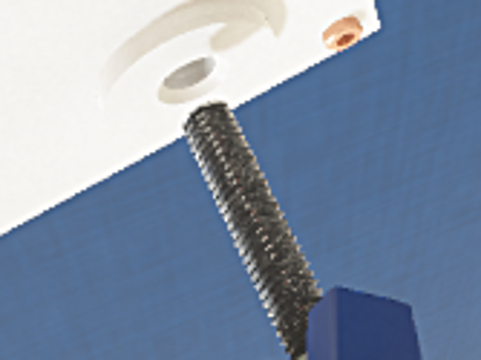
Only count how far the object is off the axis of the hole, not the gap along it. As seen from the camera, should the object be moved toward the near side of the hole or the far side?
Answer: far
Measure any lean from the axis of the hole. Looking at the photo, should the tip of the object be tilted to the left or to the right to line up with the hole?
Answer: To the right.
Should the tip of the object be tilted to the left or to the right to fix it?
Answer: The tip should be tilted to the right.
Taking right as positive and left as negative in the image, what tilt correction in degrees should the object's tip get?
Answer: 2°
